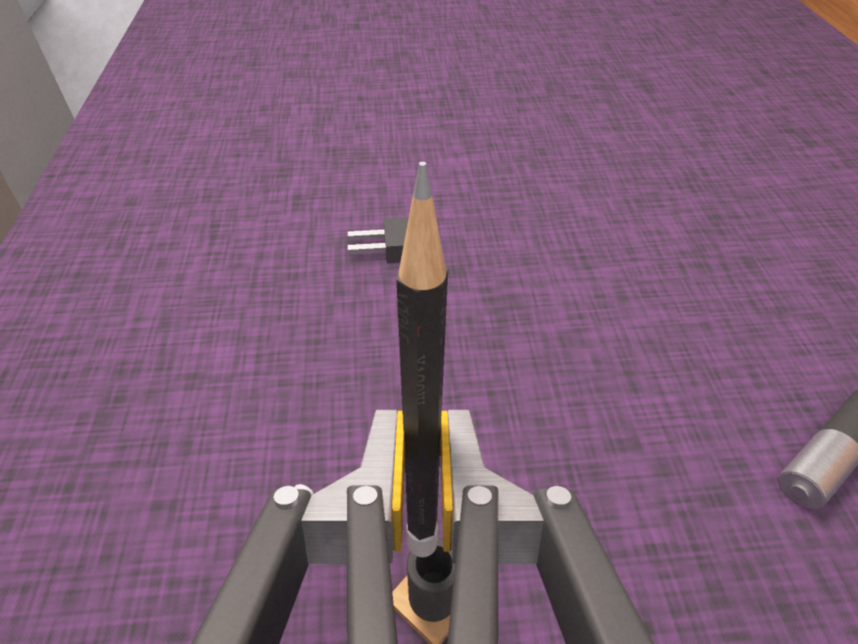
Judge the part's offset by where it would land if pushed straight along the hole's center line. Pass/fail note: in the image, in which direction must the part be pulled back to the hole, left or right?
Right
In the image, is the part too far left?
Yes
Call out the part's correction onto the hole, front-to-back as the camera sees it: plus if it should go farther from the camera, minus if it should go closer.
-2.9 mm
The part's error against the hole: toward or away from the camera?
Away
